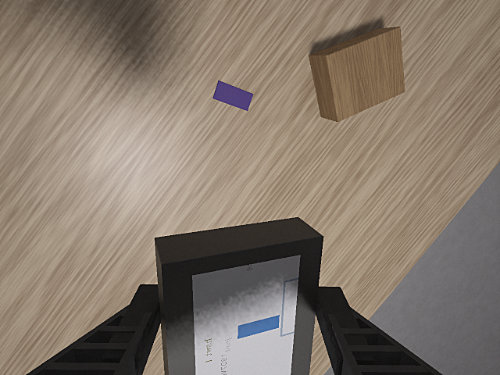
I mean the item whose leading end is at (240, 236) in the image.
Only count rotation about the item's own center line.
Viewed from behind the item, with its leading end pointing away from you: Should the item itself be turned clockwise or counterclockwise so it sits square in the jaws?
counterclockwise
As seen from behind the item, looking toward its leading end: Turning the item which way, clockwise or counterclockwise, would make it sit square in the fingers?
counterclockwise
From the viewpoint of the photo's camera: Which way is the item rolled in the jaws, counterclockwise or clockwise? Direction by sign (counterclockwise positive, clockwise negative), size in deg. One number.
20.7
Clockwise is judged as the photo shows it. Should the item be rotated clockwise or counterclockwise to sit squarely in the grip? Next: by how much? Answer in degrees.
20.7° clockwise
